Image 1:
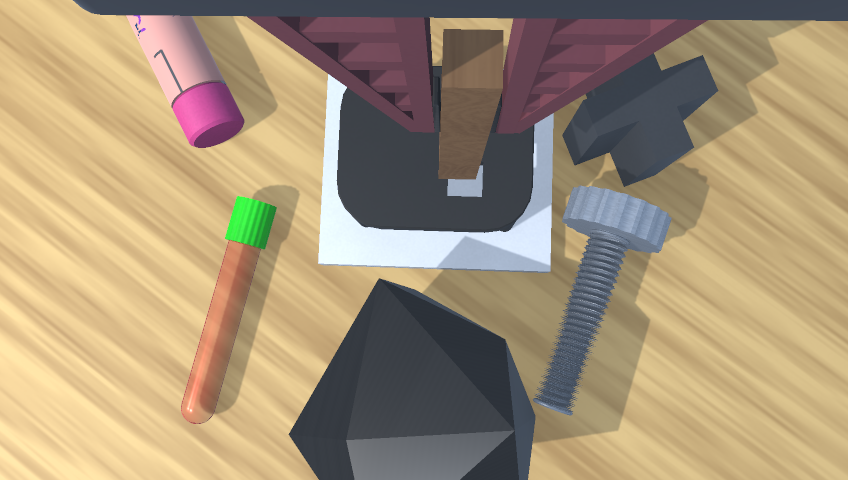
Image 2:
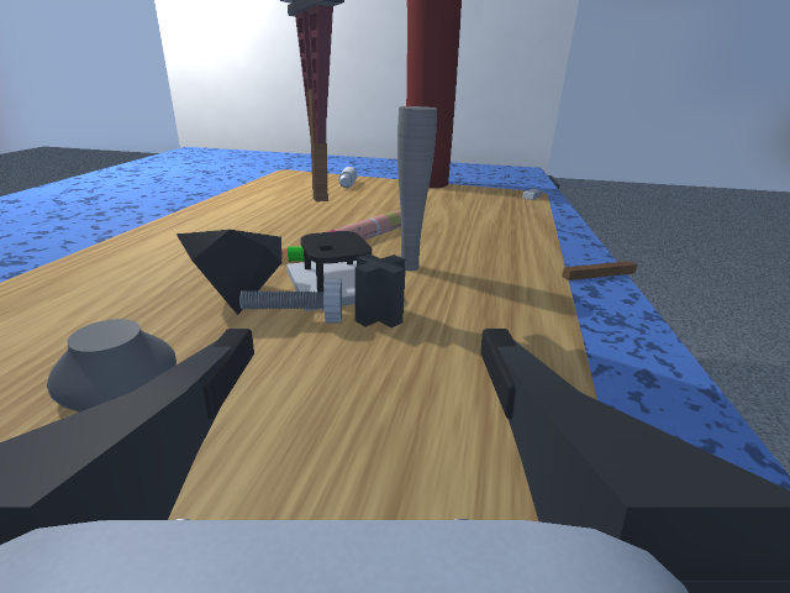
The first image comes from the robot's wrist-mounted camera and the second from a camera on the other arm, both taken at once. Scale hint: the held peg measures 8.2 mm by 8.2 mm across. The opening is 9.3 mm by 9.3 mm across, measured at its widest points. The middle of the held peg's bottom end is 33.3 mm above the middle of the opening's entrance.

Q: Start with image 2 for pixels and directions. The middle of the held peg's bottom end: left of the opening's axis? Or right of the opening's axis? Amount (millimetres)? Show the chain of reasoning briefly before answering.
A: Tip at [320, 199], opening at [326, 248]
Gap along the axis ≈ 33.3 mm
Pushed straight in, it lands at [322, 247]
Its miss has a component of 4.1 px left
Scale that way ≈ 1.46 px/mm
Offset = 4.1 / 1.46 = 2.8 mm
Answer: Left, 2.8 mm
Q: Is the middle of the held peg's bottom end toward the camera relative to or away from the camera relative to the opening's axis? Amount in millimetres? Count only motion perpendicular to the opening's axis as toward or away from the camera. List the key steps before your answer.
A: Tip at [320, 199], opening at [326, 248]
Gap along the axis ≈ 33.3 mm
Pushed straight in, it lands at [322, 247]
Its miss has a component of 0.9 px away from the camera
Scale that way ≈ 0.5 px/mm
Offset = 0.9 / 0.5 = 1.8 mm
Answer: Away, 1.8 mm
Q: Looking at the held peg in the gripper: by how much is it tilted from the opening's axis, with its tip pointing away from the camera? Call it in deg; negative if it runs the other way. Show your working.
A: If it were straight, the held peg would be seen about 76° from end-on
It's seen about 74° from end-on
Its rear end leans 76 - 74 = 2° toward the camera, so its tip points away from the camera
Answer: +2
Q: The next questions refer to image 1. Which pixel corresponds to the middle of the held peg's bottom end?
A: [457, 161]
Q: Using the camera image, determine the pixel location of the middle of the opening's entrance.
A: [465, 178]
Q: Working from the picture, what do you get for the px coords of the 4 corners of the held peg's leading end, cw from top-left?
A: [439, 142], [476, 143], [475, 179], [438, 178]
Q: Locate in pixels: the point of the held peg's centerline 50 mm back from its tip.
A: [467, 93]
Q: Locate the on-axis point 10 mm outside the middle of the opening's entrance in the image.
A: [466, 171]
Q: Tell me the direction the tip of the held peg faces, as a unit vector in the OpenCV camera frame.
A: [0.01, 0.11, 0.99]
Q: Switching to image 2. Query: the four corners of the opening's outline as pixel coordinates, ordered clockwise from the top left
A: [318, 246], [331, 245], [334, 249], [321, 251]
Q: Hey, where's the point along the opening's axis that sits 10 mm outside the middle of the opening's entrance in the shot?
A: [326, 234]
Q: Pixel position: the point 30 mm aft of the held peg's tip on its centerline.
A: [319, 152]
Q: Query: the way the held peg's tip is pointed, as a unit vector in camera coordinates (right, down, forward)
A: [-0.04, 0.88, 0.48]
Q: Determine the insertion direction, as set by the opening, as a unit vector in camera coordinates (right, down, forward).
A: [-0.03, 0.89, 0.46]
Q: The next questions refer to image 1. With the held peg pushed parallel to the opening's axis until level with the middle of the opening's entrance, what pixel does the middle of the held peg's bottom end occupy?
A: [456, 187]
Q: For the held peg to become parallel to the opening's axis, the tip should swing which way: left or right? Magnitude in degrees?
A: Right, 1°
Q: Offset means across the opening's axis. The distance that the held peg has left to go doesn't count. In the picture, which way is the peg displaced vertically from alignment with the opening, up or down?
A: Down
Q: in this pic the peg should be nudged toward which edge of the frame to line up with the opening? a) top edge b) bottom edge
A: a
